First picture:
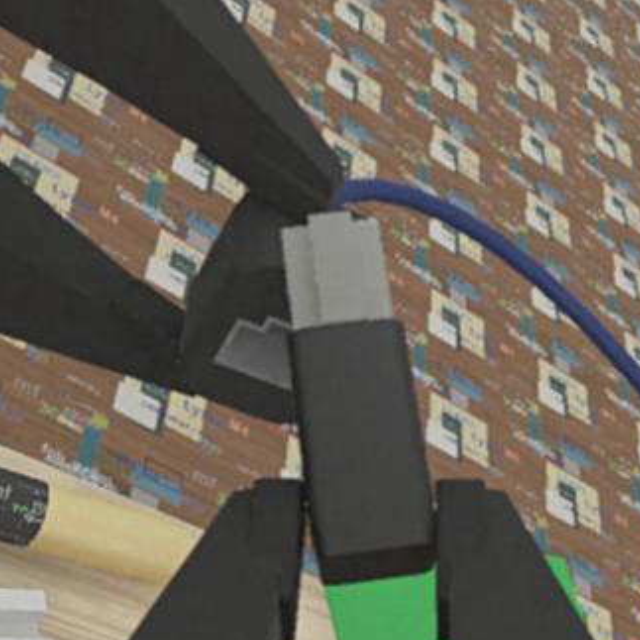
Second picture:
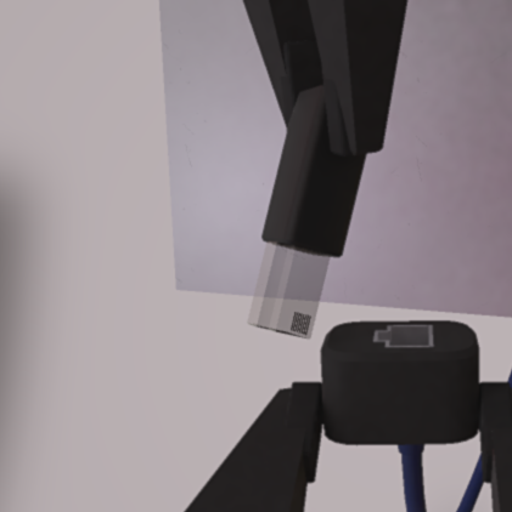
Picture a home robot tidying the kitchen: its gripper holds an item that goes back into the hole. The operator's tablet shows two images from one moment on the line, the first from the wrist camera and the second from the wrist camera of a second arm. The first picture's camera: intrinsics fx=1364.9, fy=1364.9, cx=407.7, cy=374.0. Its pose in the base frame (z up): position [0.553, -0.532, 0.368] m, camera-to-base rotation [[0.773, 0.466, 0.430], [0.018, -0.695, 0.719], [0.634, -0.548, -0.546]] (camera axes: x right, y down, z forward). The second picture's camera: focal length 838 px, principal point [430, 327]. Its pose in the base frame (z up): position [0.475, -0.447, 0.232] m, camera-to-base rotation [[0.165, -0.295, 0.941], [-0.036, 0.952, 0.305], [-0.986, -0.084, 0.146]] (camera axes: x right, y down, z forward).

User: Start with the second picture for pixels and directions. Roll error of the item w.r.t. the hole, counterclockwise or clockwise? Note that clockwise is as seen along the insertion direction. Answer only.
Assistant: Counterclockwise

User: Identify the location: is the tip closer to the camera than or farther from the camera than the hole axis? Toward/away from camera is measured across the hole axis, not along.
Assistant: Closer

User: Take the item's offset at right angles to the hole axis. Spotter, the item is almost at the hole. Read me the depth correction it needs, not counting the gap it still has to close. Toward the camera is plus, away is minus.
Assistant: -0.6 mm

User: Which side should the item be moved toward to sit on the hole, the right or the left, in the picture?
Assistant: right

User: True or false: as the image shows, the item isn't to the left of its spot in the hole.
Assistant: False

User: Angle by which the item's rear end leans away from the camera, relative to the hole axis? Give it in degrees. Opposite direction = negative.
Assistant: 15

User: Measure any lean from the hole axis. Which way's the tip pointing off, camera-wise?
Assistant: Toward the camera.

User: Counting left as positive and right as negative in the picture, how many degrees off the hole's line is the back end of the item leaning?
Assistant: -16°

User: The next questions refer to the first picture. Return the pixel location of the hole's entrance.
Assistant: [271, 357]

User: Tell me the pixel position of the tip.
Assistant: [330, 237]

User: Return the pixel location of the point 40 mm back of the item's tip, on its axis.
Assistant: [374, 544]

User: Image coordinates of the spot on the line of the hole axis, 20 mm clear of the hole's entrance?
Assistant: [263, 466]

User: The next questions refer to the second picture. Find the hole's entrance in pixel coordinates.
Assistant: [409, 335]

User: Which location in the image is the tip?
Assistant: [280, 331]

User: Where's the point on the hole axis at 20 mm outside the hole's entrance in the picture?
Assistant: [408, 226]

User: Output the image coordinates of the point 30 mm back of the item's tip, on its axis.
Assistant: [320, 167]

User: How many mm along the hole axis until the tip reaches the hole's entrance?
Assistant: 1.9 mm

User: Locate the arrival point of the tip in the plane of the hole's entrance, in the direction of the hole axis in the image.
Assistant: [281, 341]

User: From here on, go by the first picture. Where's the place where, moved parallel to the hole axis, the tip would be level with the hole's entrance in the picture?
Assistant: [330, 228]
